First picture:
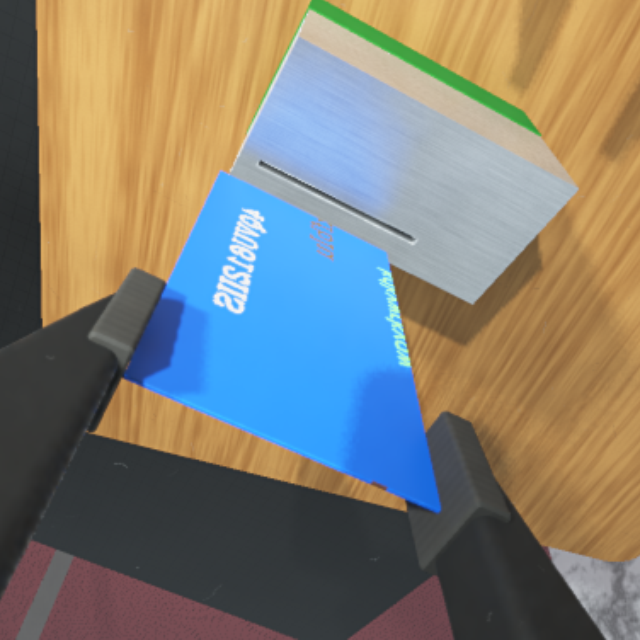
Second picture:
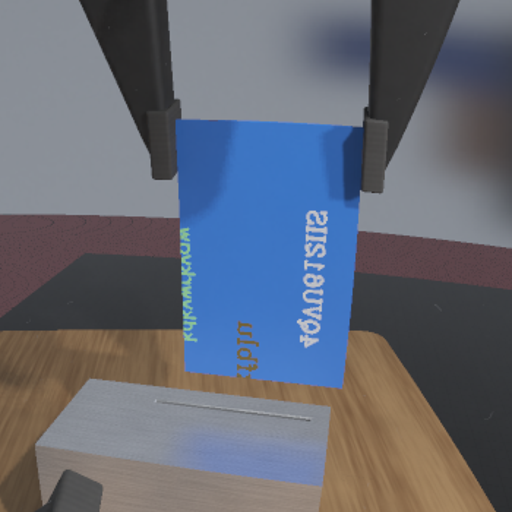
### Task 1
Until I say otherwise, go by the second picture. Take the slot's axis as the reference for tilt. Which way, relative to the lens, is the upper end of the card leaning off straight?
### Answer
Toward the lens
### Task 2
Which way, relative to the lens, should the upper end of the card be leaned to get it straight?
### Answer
Away from the lens
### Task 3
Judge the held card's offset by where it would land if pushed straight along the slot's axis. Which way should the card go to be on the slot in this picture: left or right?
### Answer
left
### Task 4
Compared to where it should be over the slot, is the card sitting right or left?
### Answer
right
